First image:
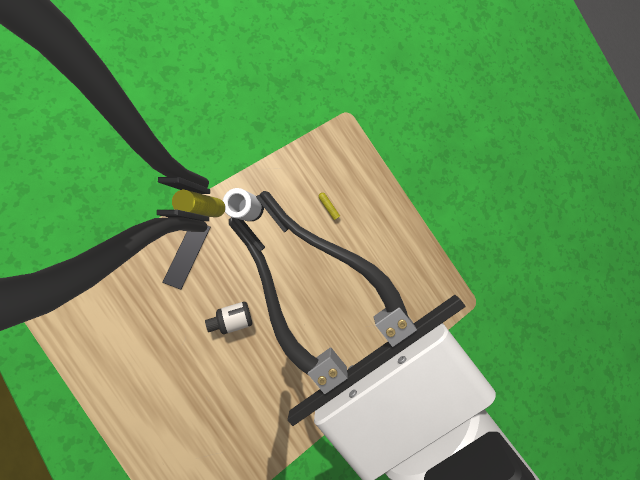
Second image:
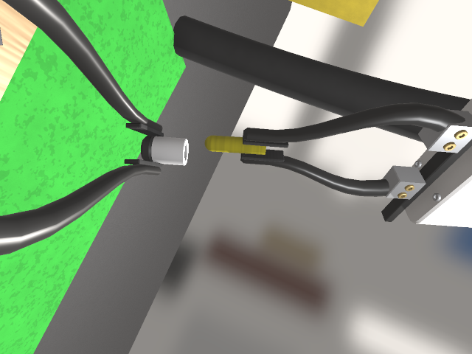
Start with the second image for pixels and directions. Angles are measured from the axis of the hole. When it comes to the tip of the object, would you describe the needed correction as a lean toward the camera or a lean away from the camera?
Toward
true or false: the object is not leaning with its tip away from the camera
false
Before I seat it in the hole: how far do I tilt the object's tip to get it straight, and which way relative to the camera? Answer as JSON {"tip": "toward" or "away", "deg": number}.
{"tip": "toward", "deg": 3}
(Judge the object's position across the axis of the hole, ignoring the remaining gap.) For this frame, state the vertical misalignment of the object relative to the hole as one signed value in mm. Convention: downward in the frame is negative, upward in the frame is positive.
+6.1 mm
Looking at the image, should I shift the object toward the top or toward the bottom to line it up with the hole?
Shift it toward the bottom of the image.
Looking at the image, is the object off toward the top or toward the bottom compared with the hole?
It's off toward the top of the image.
